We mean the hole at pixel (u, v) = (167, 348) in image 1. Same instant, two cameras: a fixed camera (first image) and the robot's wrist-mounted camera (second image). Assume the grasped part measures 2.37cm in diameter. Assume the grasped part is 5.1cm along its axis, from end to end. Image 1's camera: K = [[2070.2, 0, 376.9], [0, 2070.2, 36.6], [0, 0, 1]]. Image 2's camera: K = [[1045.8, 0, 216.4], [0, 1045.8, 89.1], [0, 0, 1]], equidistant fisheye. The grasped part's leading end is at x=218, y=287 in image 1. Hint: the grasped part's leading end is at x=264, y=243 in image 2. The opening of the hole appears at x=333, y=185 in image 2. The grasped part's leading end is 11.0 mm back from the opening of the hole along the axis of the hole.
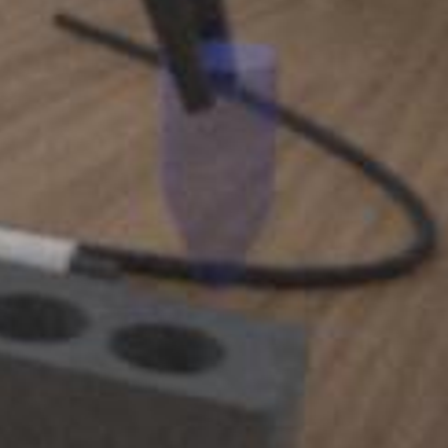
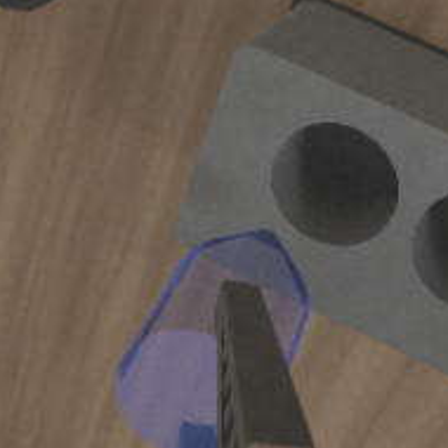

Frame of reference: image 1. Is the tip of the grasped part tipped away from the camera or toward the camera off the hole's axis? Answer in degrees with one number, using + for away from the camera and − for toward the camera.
+0.3
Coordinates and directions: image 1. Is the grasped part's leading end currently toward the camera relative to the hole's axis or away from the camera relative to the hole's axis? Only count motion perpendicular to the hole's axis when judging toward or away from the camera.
Away
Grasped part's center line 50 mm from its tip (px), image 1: x=219, y=61
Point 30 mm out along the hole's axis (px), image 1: x=186, y=214
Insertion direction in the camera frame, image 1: [-0.16, 0.95, 0.26]
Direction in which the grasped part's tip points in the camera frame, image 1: [-0.03, 0.96, 0.27]
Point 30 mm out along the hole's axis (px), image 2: x=285, y=253
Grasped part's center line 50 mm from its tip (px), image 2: x=196, y=395
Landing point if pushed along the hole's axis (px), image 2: x=283, y=219
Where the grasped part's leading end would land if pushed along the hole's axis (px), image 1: x=211, y=334
